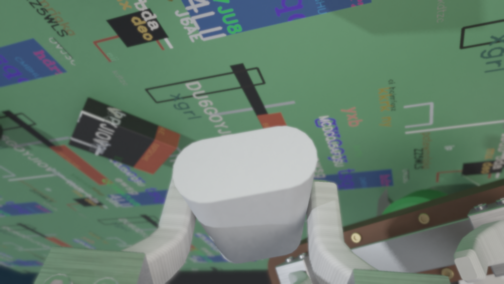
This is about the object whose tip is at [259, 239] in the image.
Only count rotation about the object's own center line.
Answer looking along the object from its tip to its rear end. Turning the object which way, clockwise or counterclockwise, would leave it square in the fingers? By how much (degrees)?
14 degrees counterclockwise

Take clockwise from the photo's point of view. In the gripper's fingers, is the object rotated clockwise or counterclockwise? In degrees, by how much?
14 degrees counterclockwise

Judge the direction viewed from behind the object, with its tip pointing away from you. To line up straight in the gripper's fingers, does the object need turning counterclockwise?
No

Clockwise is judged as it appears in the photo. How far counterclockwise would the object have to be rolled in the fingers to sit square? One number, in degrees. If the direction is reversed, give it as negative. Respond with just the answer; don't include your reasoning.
-14
